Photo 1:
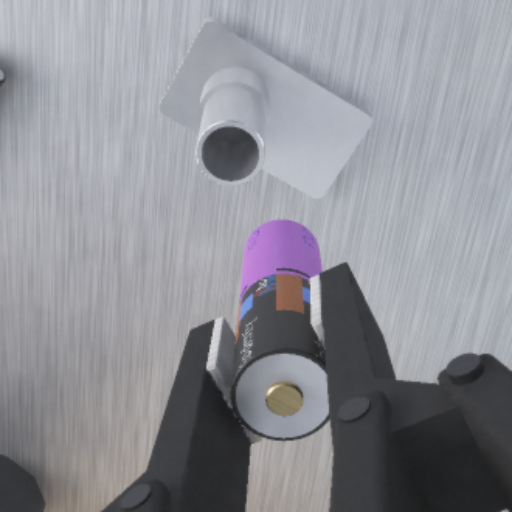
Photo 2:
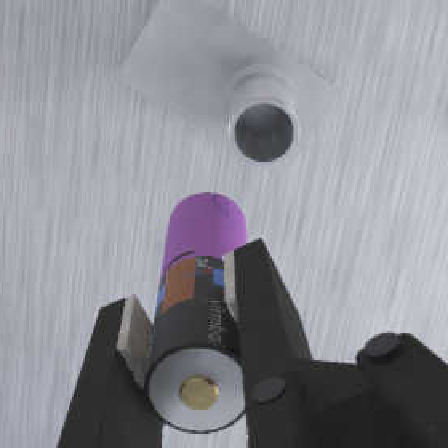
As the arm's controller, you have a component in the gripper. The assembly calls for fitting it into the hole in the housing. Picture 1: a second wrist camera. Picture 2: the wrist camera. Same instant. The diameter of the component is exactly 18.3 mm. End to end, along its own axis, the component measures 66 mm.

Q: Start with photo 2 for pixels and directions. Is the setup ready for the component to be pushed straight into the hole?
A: Not yet. Swing the component's back end 5 degrees toward the top of the picture, pivoting on its tip. Shift the component 15.3 mm to the right and 4.2 mm toward the top of the picture. Then push it straight in.
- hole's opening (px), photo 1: (230, 154)
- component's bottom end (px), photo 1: (281, 254)
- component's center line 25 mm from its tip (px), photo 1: (282, 298)
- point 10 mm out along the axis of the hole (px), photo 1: (229, 165)
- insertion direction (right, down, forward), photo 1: [-0.03, -0.48, 0.88]
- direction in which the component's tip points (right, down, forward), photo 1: [-0.02, -0.40, 0.92]
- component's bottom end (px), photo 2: (207, 228)
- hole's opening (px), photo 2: (264, 133)
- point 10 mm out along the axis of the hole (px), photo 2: (264, 140)
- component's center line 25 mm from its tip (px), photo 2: (204, 278)
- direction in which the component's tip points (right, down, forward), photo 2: [0.02, -0.44, 0.90]
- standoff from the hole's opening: 81.4 mm
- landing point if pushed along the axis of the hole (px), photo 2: (216, 145)
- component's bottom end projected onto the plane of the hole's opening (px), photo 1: (276, 141)

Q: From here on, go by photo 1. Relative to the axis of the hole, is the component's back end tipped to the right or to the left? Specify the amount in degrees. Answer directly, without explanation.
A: left, 1 degree
